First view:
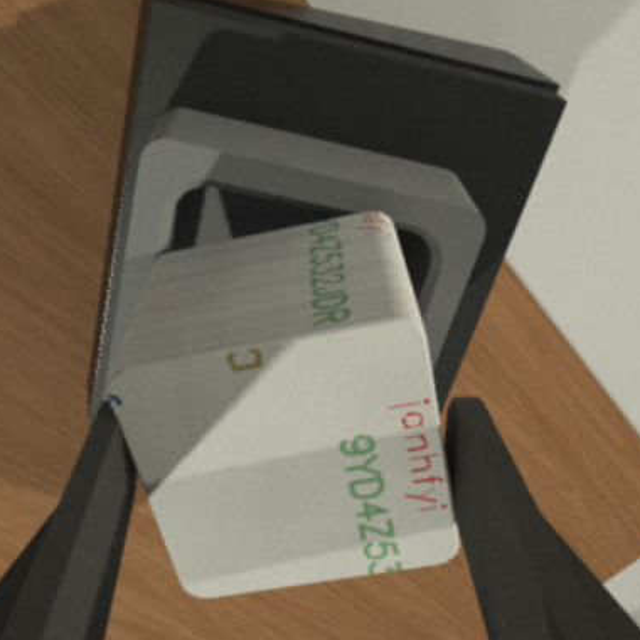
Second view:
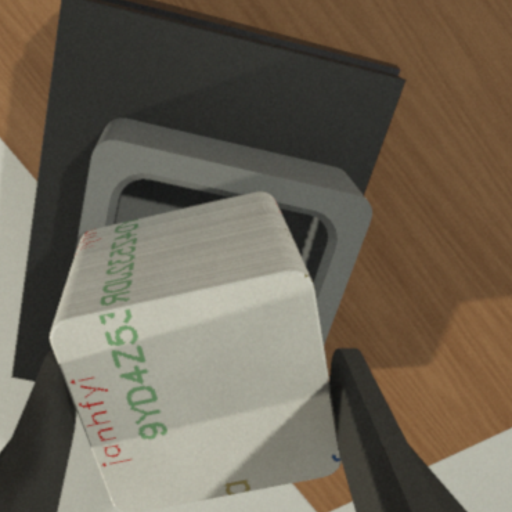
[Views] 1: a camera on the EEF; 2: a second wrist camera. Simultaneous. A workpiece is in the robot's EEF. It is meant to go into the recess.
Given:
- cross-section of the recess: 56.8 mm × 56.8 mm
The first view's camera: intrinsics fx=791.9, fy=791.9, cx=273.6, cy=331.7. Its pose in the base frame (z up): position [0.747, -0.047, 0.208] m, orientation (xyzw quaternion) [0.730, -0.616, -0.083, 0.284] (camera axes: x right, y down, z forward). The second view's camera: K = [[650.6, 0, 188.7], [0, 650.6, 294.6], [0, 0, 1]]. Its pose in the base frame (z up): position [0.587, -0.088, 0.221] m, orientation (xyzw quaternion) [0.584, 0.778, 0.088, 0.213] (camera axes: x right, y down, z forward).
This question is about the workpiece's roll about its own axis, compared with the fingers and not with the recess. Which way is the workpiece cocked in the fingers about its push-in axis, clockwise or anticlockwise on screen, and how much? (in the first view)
anticlockwise, 12.3°
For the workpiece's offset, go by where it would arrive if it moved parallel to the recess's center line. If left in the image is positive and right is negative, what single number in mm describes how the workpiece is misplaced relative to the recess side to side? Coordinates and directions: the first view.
-3 mm
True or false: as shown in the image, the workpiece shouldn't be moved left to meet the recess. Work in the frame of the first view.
False
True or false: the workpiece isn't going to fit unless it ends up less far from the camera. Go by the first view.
True
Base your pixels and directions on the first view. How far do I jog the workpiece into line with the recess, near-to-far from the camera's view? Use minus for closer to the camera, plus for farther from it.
-1 mm
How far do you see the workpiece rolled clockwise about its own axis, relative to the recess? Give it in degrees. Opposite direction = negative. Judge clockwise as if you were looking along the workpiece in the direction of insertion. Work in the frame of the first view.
-26.1
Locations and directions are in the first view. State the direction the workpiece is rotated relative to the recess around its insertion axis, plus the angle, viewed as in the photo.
counterclockwise, 26.1°
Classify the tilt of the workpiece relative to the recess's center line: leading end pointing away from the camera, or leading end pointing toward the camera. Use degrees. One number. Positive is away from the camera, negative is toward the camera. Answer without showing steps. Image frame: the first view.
0.4
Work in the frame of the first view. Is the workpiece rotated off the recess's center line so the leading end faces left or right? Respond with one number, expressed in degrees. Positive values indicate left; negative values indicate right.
-1.3
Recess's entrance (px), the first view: (281, 328)
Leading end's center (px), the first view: (293, 337)
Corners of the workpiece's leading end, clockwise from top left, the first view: (148, 256), (390, 206), (425, 412), (211, 448)
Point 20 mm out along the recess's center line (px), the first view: (281, 376)
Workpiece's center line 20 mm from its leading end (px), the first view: (292, 386)
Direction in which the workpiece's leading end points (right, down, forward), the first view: [0.03, -0.48, 0.88]
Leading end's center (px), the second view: (195, 298)
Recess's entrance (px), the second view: (205, 296)
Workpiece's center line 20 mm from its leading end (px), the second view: (198, 336)
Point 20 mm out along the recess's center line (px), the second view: (207, 332)
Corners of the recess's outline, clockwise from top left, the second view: (122, 175), (337, 223), (275, 398), (86, 362)
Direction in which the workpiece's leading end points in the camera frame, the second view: [-0.03, -0.45, 0.89]
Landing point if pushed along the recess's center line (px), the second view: (195, 293)
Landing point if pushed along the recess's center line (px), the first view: (293, 331)
